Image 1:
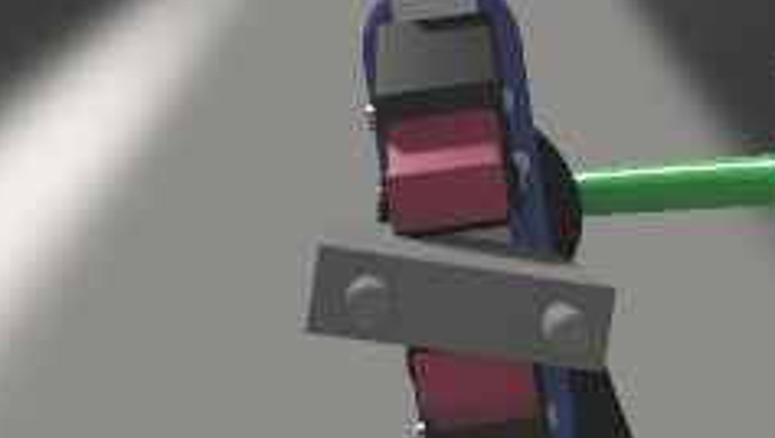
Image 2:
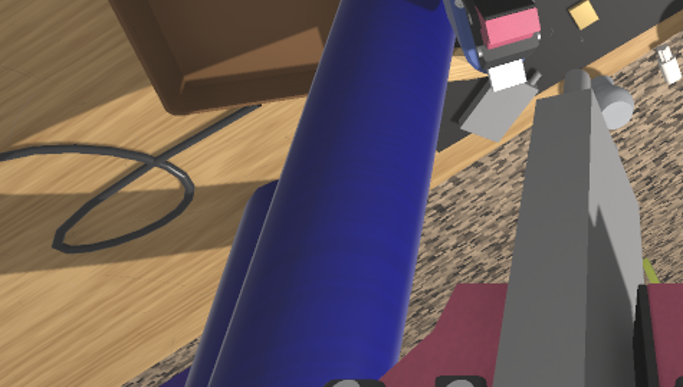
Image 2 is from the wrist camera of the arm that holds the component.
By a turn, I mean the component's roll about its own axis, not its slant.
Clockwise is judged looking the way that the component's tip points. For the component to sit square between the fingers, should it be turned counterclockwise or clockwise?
Clockwise
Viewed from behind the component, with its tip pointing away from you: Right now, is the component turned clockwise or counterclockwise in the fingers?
Counterclockwise
